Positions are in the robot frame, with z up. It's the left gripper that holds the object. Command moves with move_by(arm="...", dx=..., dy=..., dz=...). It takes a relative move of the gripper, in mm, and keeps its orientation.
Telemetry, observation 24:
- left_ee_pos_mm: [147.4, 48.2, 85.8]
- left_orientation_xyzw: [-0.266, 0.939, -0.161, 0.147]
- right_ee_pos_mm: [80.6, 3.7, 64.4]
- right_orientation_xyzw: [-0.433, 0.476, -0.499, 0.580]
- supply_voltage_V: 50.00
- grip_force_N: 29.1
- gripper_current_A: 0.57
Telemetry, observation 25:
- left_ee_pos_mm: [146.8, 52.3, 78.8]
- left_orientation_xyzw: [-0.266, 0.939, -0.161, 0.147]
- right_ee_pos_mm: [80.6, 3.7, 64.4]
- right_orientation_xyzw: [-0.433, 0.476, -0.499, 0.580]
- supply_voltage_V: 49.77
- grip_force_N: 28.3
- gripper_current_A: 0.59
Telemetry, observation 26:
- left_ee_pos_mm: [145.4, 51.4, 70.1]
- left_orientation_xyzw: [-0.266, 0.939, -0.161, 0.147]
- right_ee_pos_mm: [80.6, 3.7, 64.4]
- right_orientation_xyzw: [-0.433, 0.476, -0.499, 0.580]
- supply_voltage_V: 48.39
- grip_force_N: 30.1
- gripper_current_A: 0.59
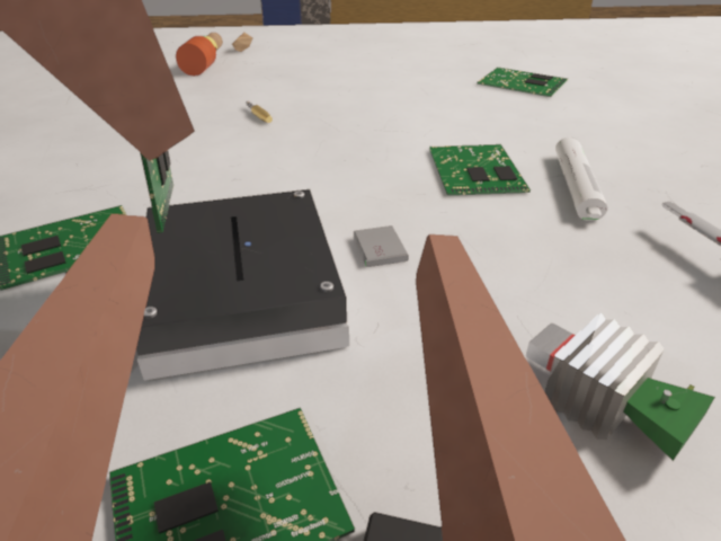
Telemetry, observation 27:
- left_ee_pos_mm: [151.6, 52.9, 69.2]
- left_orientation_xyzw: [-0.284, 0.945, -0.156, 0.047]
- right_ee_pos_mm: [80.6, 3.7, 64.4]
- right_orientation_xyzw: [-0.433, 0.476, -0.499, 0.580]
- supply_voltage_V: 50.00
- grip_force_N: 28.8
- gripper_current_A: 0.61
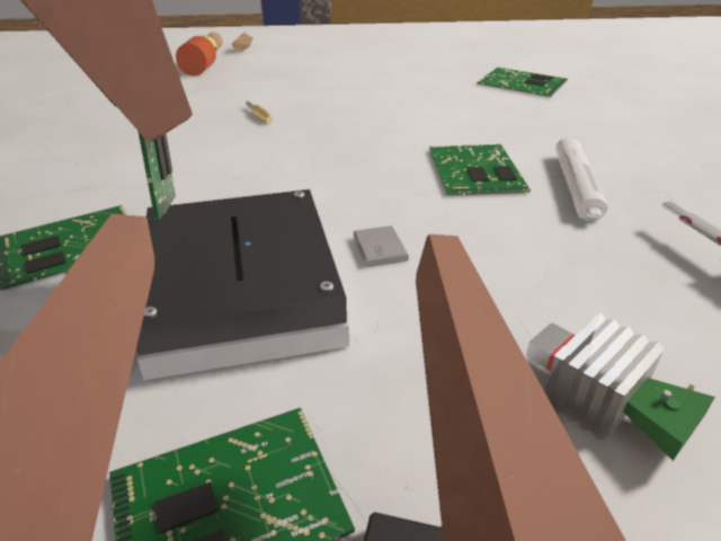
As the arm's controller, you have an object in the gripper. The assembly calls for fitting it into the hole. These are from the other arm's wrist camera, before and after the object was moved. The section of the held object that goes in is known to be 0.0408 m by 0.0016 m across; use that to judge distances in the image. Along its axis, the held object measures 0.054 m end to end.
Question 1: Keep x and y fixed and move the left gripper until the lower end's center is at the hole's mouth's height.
move_by(arm="left", dx=0.0, dy=0.0, dz=-15.8)
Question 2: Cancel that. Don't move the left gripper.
move_by(arm="left", dx=0.0, dy=0.0, dz=0.0)
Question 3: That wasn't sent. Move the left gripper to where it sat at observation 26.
move_by(arm="left", dx=-6.2, dy=-1.5, dz=0.9)
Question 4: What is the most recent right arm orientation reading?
[-0.433, 0.476, -0.499, 0.580]
